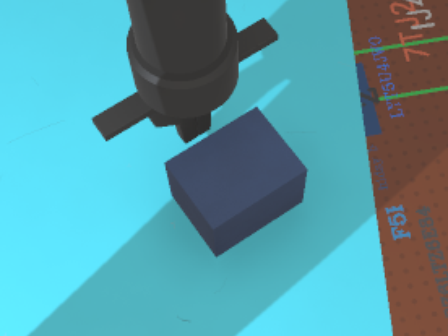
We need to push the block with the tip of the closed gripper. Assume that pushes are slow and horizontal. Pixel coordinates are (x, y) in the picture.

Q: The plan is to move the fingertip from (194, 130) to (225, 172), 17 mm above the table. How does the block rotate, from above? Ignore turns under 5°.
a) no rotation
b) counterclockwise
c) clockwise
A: a
